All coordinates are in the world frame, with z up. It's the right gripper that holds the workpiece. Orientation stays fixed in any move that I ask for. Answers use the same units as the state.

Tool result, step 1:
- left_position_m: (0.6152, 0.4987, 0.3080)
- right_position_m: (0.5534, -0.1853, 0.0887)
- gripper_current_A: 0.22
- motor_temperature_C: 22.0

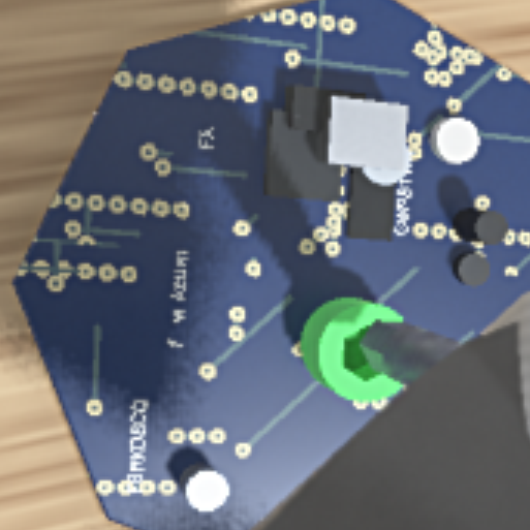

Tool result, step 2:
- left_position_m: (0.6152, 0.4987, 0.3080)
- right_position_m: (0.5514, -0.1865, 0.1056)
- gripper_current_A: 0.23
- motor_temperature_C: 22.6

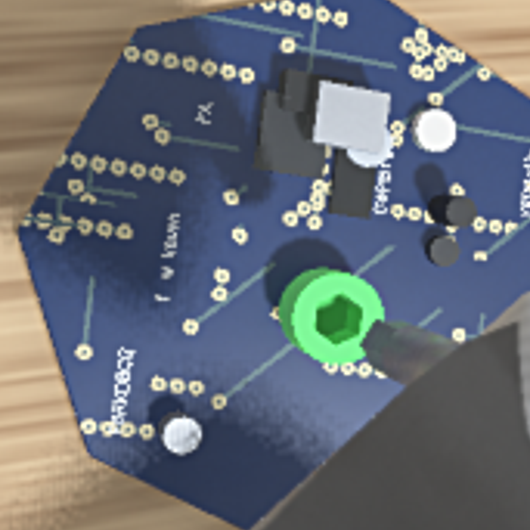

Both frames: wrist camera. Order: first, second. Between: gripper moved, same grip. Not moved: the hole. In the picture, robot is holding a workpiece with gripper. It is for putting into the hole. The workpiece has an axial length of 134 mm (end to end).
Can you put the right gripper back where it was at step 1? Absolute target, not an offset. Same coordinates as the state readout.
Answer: (0.5534, -0.1853, 0.0887)
